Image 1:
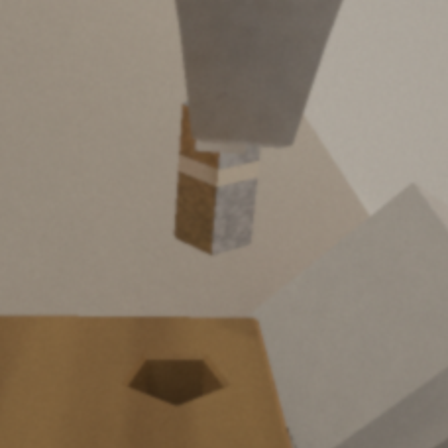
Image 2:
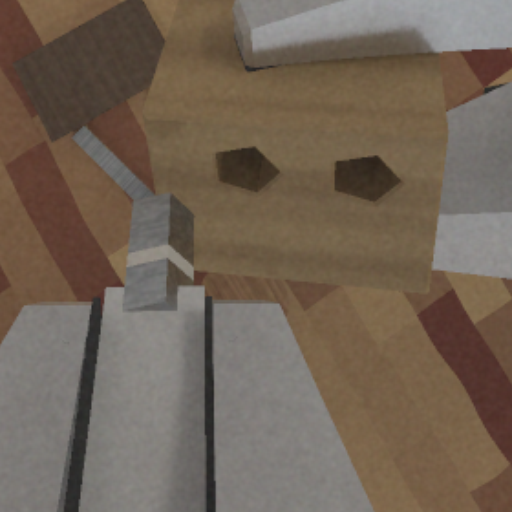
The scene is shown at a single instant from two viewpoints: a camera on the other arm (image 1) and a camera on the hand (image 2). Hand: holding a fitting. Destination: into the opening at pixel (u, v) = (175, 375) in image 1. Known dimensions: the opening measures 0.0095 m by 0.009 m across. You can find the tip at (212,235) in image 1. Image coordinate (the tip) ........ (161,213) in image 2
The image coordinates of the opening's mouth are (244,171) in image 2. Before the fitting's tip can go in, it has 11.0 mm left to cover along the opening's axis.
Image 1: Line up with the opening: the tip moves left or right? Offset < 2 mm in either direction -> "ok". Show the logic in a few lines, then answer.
Tip at (212,235), opening at (175,375)
Gap along the axis ≈ 11.0 mm
Pushed straight in, it lands at (210,333)
Its miss has a component of 34.6 px right
Scale that way ≈ 9.74 px/mm
Offset = 34.6 / 9.74 = 3.6 mm
Answer: Left

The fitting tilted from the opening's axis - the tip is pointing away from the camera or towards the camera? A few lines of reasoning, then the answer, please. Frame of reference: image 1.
If it were straight, the fitting would be seen about 70° from end-on
It's seen about 61° from end-on
Its rear end leans 70 - 61 = 9° towards the camera, so its tip points away from the camera
Answer: Away

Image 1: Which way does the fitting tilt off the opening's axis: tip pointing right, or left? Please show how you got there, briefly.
Tip at (212,235)
10 mm back along its center line: (219,149)
If it were straight, that would be at (214,144)
The difference has a component of 5.0 px right
At about 9.72 px/mm, that's 5.0 / 9.72 = 0.5 mm
Its rear end leans asin(0.5 / 10) = 3° that way, so its tip points left
Answer: Left

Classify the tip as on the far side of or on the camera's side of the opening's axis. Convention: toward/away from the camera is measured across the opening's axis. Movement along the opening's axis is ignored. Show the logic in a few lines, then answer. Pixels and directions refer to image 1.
Image 1: tip at (212,235), opening at (175,375)
Image 2: tip at (161,213), opening at (244,171)
Let g be the gap along the axis, d the offset away from image 1's camera, and s the offset to the right in image 1
s ≈ 3.6 mm
In image 1 it looks 14.1 mm out along the axis: 0.88 g + 0.48 d - 0.01 s = 14.1
In image 2 it looks -9.7 mm across the axis (right is positive): -0.99 d - 0.11 s = -9.7
Solving: g = 10.9 mm, d = 9.4 mm
Answer: Far side

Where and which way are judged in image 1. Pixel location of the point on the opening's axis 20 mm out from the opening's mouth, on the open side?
(177,176)

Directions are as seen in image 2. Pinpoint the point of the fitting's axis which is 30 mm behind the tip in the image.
(145,473)

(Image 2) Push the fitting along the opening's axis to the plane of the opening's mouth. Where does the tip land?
(178,147)
